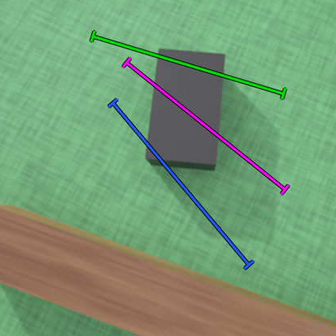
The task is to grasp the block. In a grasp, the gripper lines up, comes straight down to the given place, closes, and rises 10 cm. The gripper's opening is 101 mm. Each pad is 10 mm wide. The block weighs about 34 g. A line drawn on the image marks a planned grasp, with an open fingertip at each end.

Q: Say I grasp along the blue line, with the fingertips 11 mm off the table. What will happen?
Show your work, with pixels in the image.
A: Open fingertips: [112, 103] and [248, 264]
Way in: clear.
The fingers overlap it by 10 mm from their tips.
They meet a corner or a slope.
That's too steep for friction to hold.
Answer: It slips out as the fingers close.
